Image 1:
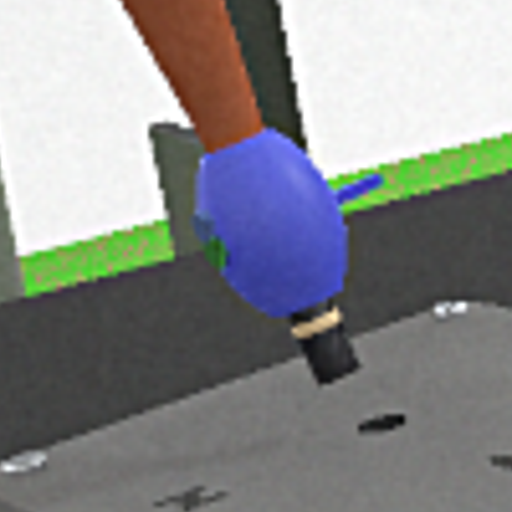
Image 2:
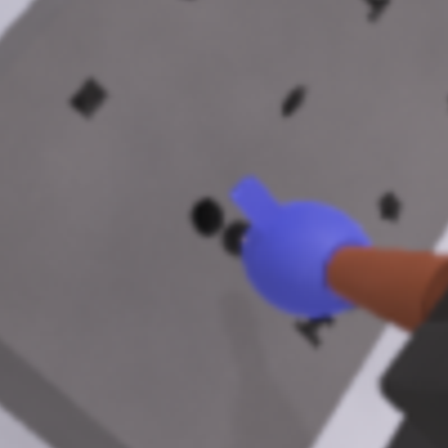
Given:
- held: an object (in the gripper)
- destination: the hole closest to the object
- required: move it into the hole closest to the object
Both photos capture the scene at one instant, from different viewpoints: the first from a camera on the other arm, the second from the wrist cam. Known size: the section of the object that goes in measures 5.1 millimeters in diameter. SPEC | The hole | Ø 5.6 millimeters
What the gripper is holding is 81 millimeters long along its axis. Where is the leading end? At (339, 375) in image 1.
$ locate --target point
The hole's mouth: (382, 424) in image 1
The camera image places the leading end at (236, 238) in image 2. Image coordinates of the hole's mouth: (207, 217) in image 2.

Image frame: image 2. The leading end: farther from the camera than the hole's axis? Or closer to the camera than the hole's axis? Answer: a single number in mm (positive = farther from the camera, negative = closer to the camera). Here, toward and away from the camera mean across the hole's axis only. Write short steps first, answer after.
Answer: Image 2: leading end at (236, 238), hole at (207, 217)
Image 1: leading end at (339, 375), hole at (382, 424)
Let g be the gap along the axis, d the offset away from image 2's camera, and s the offset downward in image 2
s ≈ 3.6 mm
In image 2 it looks 3.3 mm out along the axis: 0.53 g + 0.85 d - 0.02 s = 3.3
In image 1 it looks 6.1 mm out along the axis: 0.95 g - 0.31 d + 0.05 s = 6.1
Solving: g = 6.3 mm, d = 0.1 mm
Final answer: 0.1
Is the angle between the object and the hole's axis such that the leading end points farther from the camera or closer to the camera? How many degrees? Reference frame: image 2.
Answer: farther, 5°
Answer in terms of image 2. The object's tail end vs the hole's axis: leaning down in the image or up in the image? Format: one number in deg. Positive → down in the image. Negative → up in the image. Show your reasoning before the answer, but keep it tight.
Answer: Leading end at (236, 238)
30 mm back along its center line: (359, 274)
If it were straight, that would be at (370, 213)
The difference has a component of 57.2 px down in the image
At about 8.26 px/mm, that's 57.2 / 8.26 = 6.9 mm
Its tail end leans asin(6.9 / 30) = 13° that way, so its leading end points up in the image
Final answer: 13
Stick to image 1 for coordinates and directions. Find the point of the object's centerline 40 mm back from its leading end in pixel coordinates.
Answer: (190, 37)
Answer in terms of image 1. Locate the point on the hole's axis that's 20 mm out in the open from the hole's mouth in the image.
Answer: (349, 251)
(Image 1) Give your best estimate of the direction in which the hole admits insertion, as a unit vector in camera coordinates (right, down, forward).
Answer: [0.13, 0.96, 0.23]
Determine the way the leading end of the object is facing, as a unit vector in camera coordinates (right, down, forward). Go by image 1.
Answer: [0.37, 0.92, 0.15]
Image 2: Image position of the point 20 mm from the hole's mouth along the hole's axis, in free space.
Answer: (287, 200)
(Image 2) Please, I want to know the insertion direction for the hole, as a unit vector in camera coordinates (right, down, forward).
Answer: [-0.64, 0.08, 0.77]
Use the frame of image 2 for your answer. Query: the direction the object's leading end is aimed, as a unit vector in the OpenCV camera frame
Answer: [-0.59, -0.17, 0.79]
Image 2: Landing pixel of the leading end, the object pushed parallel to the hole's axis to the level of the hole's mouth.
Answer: (213, 242)
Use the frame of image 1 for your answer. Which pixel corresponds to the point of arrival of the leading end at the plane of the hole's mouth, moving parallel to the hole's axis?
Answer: (349, 429)
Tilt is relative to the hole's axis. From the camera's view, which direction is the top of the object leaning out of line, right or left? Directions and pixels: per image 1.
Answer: Left
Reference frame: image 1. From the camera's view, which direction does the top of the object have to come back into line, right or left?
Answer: Right
